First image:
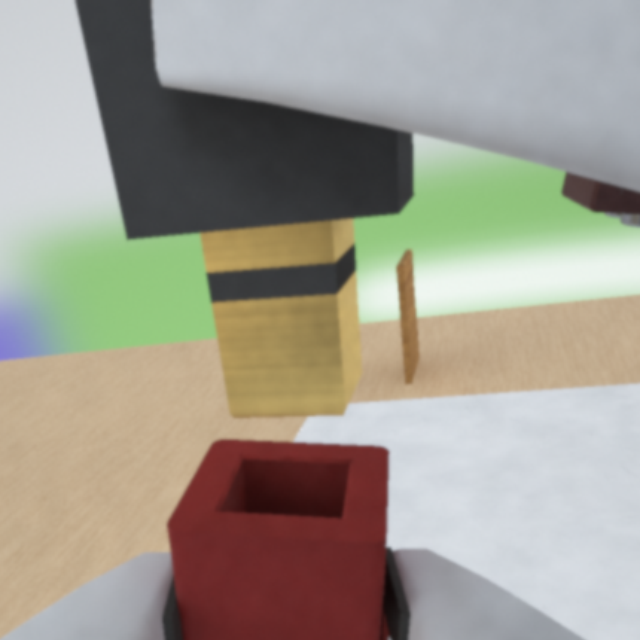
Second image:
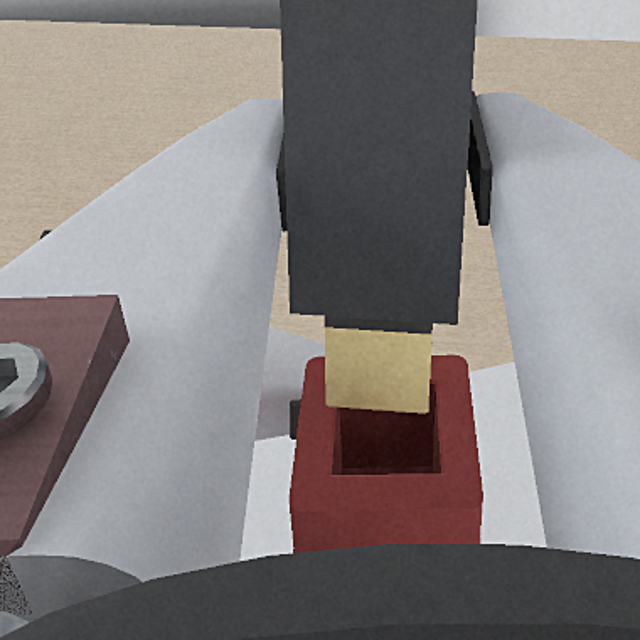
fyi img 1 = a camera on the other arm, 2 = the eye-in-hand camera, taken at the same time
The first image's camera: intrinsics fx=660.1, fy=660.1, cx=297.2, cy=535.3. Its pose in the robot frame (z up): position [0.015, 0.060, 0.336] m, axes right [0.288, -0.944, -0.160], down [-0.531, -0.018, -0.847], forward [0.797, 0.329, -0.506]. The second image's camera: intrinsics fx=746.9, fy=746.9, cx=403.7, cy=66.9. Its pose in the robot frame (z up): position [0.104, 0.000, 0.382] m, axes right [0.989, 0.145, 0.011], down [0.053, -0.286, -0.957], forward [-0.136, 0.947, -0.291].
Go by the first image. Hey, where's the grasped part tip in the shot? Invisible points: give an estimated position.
[299, 397]

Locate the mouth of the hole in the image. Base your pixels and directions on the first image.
[288, 483]

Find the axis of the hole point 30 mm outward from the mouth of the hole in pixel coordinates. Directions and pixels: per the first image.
[283, 240]

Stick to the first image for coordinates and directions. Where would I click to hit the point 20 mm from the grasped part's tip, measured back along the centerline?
[280, 218]

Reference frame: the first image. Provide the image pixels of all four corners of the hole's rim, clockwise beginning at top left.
[242, 455], [350, 460], [342, 516], [218, 509]

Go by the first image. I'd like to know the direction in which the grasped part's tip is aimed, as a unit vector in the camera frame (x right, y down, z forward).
[0.11, 0.86, 0.50]

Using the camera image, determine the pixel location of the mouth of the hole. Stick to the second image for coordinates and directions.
[386, 424]

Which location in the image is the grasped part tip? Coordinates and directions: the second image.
[381, 374]

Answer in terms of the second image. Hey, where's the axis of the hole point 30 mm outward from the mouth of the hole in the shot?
[384, 267]

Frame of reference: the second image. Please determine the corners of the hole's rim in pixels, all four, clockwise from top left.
[338, 383], [435, 382], [441, 471], [331, 473]

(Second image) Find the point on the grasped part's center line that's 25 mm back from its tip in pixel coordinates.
[384, 220]

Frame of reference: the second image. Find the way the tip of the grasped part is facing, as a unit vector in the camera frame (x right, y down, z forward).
[-0.03, 0.94, 0.34]

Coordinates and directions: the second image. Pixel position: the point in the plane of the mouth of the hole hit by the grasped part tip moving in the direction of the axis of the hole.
[382, 434]

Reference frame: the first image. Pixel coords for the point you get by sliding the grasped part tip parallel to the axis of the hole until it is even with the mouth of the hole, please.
[300, 486]

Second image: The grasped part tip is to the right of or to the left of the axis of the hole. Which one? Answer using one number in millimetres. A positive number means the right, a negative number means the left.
-0.6

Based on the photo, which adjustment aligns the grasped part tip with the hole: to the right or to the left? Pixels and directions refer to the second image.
Right

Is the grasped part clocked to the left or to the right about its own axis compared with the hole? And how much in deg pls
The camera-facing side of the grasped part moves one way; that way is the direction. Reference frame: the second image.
5° left

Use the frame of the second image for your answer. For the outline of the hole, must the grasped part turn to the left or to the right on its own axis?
Right

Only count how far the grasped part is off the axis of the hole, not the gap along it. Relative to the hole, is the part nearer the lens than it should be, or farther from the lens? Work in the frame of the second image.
Nearer

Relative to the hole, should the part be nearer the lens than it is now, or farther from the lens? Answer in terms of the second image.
Farther

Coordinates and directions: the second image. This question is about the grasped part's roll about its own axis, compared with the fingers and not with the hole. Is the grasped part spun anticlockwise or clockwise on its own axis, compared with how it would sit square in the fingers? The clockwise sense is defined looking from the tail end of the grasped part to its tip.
Clockwise

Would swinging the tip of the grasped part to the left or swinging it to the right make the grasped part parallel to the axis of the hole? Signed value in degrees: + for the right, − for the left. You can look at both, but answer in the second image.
2

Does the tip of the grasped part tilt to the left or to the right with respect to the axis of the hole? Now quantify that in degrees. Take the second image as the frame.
2° left

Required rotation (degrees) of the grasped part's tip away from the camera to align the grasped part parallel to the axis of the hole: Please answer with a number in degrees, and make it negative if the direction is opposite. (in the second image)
6

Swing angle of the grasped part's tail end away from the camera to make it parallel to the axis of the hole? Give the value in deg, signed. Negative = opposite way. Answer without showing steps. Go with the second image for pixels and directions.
-6

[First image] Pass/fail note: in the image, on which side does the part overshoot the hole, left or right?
Right

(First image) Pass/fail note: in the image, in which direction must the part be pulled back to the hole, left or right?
Left

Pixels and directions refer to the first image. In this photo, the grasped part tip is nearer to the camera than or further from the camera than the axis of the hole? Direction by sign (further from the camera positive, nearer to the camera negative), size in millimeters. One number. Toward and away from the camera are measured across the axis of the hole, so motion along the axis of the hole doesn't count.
-0.8

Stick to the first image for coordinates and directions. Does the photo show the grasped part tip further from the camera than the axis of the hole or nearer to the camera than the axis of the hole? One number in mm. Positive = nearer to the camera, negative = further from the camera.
0.8
